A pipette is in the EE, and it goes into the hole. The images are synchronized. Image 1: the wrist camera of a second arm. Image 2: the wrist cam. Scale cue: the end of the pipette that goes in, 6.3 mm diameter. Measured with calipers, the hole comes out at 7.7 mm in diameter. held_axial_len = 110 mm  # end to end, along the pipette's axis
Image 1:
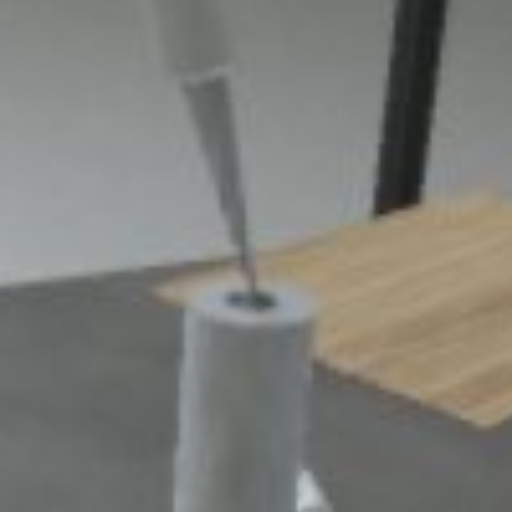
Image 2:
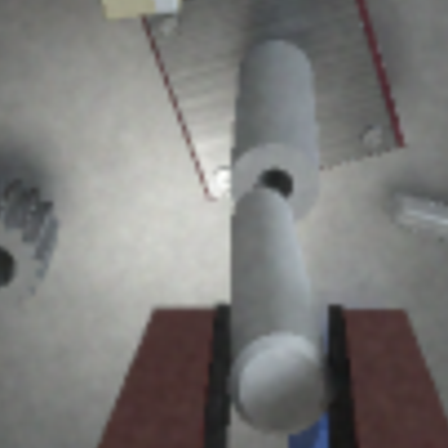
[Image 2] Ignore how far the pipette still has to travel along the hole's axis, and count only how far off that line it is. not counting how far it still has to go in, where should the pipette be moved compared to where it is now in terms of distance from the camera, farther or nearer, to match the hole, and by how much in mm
farther, 2 mm

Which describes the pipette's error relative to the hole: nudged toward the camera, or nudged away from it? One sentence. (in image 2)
It's nudged toward the camera.

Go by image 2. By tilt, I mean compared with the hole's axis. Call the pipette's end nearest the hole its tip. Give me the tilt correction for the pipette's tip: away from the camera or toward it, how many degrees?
Toward the camera, 18°

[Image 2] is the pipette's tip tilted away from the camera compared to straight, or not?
yes

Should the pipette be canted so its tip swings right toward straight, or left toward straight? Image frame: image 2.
Right

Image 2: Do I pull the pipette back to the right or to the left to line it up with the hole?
right

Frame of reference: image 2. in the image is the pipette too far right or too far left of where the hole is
too far left
